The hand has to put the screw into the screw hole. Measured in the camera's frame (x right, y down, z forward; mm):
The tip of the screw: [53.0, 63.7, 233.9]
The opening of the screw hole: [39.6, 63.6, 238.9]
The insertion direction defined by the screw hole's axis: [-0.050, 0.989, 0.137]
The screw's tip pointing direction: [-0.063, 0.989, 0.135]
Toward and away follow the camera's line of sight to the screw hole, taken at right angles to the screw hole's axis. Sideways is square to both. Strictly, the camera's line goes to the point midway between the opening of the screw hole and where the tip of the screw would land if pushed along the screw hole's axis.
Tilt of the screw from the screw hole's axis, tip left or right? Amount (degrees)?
1 degree left
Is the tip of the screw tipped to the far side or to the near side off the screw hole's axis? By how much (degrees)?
0 degrees
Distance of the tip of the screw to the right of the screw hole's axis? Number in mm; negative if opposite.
14.1
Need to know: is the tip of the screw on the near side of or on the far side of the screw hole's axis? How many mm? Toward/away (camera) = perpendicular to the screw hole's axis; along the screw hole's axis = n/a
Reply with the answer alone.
1.9 mm to the near side
